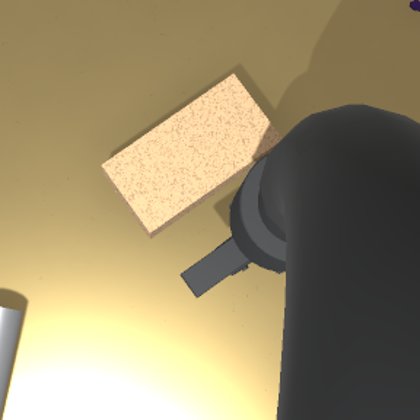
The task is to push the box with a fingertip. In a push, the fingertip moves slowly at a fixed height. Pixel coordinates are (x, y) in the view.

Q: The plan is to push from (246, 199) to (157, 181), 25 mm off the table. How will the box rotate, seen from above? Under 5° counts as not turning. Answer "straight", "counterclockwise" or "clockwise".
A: clockwise
